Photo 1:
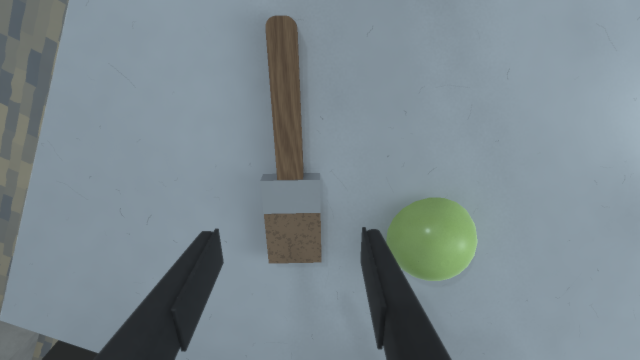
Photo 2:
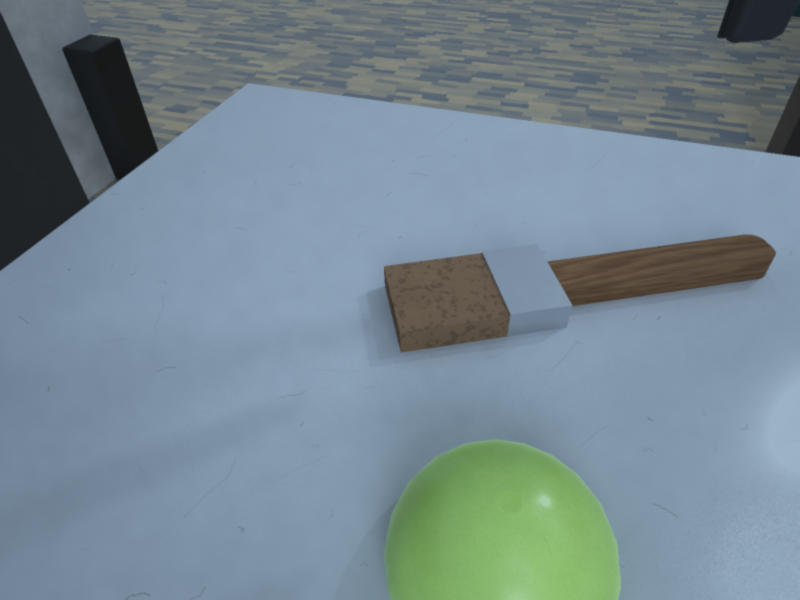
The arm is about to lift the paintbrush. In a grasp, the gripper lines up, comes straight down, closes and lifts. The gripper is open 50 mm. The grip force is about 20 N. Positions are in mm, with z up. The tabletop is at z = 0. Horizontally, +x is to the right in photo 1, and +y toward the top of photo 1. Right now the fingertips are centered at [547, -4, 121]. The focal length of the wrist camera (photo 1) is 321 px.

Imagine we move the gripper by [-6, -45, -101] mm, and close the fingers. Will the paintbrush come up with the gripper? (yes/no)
no

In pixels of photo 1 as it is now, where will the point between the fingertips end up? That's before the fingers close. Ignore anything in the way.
[296, 216]
